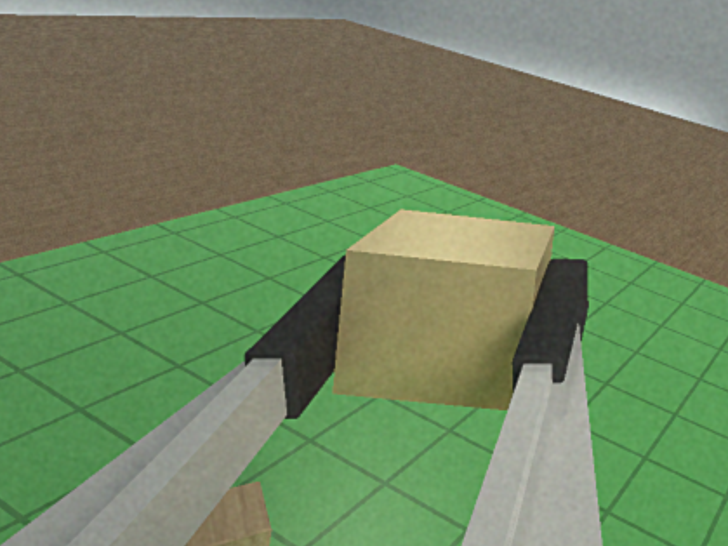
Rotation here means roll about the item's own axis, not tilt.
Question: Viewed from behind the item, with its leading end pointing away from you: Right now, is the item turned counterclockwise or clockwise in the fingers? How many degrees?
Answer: Clockwise, 6 degrees
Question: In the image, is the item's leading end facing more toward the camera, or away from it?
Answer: Away
